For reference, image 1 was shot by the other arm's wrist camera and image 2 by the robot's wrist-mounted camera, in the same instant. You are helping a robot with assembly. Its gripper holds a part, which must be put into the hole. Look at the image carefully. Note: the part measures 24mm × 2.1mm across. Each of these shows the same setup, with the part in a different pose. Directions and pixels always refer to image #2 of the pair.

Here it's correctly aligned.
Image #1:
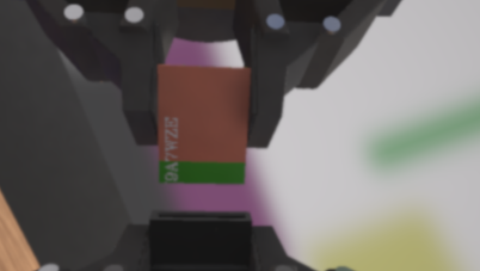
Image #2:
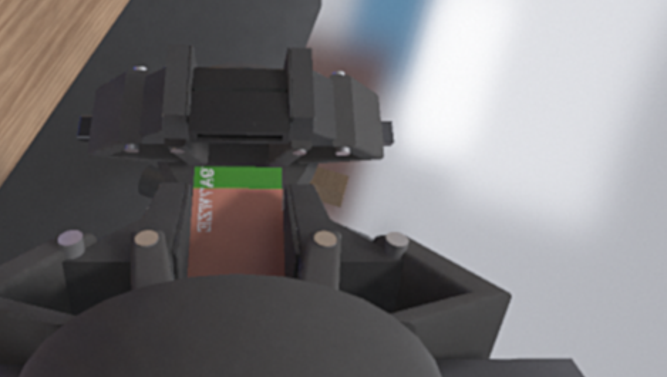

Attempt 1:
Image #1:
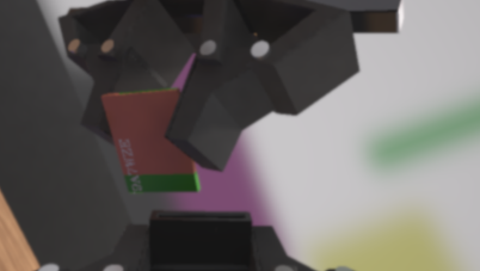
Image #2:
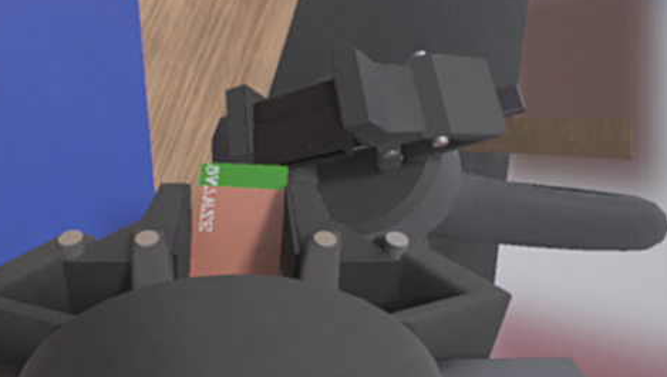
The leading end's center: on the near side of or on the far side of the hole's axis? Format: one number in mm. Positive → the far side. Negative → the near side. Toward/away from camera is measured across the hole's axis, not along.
-5.3
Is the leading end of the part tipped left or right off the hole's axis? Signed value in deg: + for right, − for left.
6
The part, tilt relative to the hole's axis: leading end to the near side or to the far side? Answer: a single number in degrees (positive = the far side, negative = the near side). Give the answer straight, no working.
-13
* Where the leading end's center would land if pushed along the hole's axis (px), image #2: (244, 155)
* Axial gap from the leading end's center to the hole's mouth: 3.0 mm

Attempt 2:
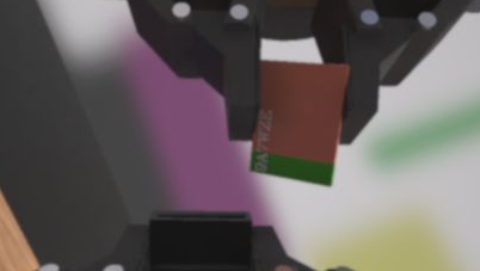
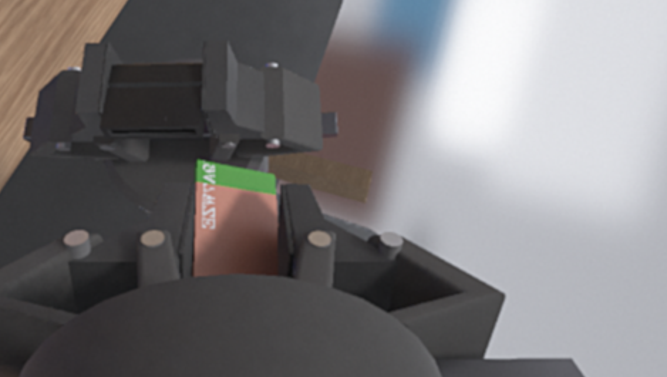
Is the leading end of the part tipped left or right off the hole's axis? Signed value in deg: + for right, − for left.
-2
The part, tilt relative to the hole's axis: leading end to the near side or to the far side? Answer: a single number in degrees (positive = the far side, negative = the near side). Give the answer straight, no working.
1
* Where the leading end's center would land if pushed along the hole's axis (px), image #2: (236, 131)
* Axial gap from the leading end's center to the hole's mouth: 11.8 mm

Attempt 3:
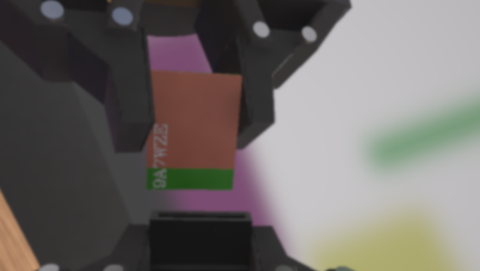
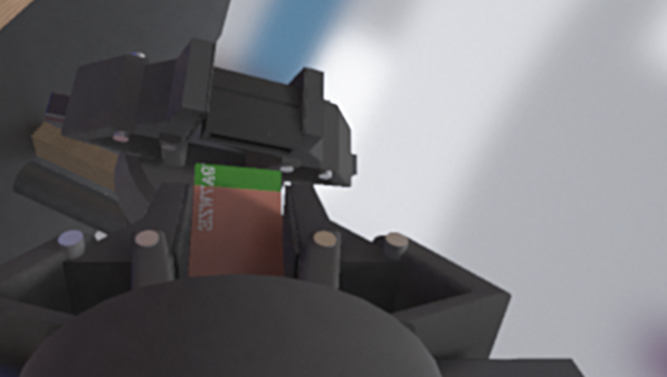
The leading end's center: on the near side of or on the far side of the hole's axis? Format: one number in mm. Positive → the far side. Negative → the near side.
-0.3
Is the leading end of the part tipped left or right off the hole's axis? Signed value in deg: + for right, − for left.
-1
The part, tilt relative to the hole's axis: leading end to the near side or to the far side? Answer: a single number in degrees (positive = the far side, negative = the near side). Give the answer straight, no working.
-3
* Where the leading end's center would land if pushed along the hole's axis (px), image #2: (239, 143)
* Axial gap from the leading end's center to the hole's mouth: 8.2 mm

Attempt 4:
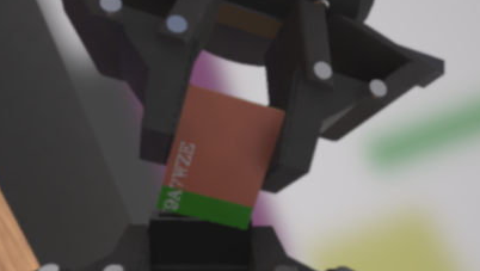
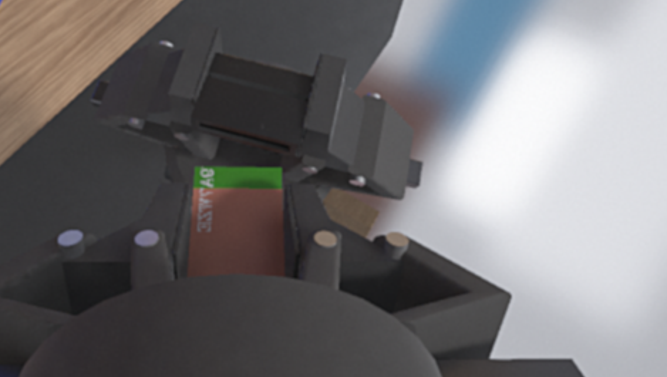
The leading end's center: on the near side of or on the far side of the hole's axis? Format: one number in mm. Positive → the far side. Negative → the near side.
11.3
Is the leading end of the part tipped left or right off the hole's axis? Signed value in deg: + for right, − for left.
-14
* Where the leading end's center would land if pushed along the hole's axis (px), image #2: (242, 156)
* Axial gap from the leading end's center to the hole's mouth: 3.9 mm

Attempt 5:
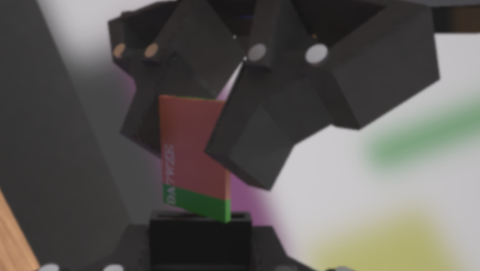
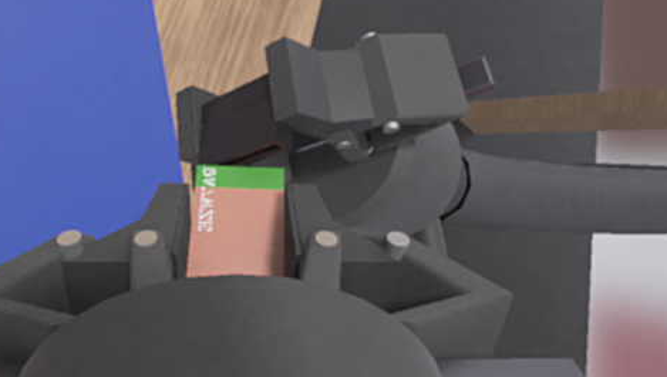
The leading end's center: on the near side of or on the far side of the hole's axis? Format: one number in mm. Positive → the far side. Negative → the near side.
2.0
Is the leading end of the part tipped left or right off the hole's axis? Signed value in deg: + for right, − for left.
2
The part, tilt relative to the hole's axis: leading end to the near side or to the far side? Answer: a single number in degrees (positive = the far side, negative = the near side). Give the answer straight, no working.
-1
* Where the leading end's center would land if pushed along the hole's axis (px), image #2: (240, 163)
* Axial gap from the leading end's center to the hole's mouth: 1.6 mm
